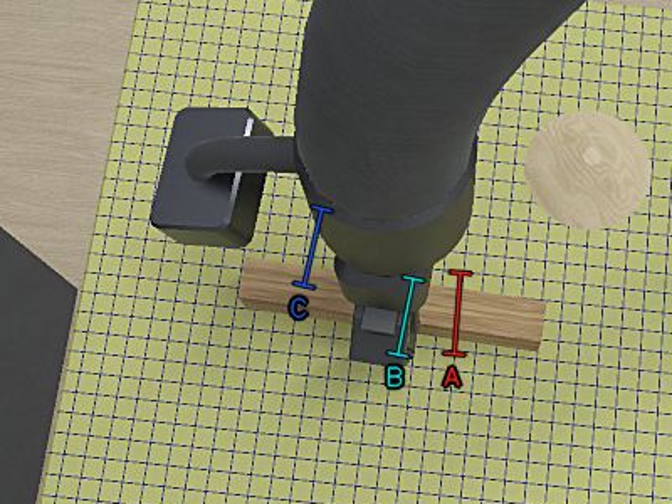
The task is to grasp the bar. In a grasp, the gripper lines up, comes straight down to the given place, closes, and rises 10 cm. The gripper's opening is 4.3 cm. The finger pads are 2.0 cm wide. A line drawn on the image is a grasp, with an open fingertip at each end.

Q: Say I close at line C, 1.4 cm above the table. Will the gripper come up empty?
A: Yes
